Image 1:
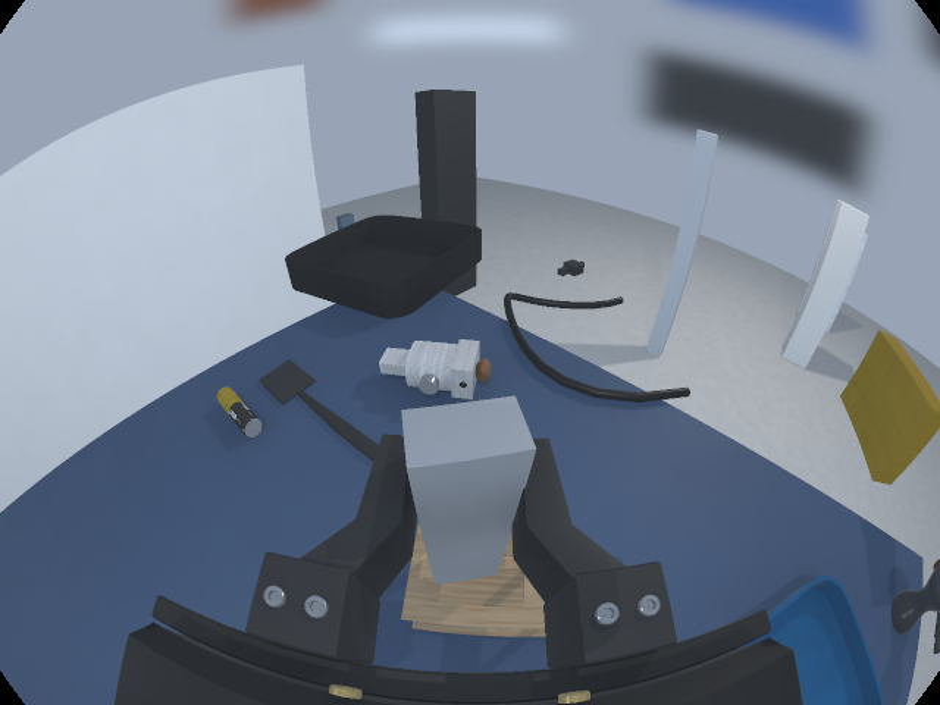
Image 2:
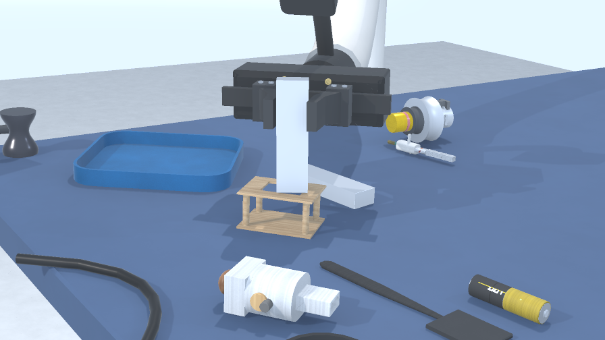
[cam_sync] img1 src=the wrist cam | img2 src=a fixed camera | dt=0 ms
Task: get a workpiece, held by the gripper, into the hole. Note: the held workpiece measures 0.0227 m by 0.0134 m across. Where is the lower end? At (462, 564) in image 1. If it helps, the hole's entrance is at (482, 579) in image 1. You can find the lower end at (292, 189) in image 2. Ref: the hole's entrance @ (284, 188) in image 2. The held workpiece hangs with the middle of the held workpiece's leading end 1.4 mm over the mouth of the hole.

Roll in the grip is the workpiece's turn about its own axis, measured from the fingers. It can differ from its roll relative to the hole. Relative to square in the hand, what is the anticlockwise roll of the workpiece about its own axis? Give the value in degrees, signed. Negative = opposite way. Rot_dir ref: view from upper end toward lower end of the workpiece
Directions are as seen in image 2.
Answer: 12
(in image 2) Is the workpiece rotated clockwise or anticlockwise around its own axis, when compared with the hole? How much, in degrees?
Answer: anticlockwise, 16°
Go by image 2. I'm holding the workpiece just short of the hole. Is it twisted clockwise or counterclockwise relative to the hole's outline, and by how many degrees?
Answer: Counterclockwise, 16 degrees.
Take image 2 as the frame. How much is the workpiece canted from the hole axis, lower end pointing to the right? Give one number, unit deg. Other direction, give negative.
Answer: 2
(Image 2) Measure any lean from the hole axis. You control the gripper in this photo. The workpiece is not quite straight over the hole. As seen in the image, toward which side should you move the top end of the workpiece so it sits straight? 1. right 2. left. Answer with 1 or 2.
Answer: 1
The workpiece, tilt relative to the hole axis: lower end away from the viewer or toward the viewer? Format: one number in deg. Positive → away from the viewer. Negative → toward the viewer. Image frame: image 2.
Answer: -1
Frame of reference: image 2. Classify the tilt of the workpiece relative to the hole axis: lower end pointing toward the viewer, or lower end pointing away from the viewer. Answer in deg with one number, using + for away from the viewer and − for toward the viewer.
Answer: -1
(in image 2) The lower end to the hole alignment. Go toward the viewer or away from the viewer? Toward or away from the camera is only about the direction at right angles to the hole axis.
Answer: away
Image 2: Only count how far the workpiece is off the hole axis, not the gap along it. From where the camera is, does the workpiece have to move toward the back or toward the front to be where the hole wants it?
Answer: back
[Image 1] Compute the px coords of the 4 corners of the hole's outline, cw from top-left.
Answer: (444, 550), (524, 555), (523, 607), (437, 602)
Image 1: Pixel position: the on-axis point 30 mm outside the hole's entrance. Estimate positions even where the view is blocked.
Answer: (484, 553)
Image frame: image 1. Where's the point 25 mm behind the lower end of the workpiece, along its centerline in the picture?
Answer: (463, 541)
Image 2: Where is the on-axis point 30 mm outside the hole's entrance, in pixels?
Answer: (285, 149)
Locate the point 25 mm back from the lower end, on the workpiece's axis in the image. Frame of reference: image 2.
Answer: (292, 157)
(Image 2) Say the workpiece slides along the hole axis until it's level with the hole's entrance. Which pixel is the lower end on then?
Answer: (292, 191)
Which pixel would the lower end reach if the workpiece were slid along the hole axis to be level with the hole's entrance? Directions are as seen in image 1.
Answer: (462, 565)
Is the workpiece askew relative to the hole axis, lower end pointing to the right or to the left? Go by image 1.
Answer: left
